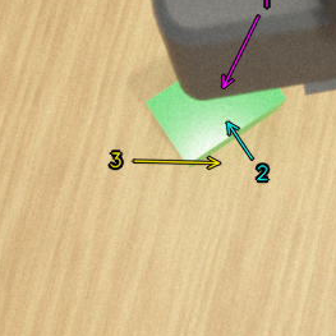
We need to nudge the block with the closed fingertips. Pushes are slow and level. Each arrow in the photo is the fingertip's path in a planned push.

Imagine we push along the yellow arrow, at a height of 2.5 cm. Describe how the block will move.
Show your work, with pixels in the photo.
The push goes from (134, 161) to (218, 163).
In the photo, it goes mostly right.
The center of mass is at (216, 106).
The push's line passes below the center of mass.
Pushing right, below the center of mass, turns it counterclockwise.
Answer: It slides, and turns counterclockwise by about 35° (seen from above).
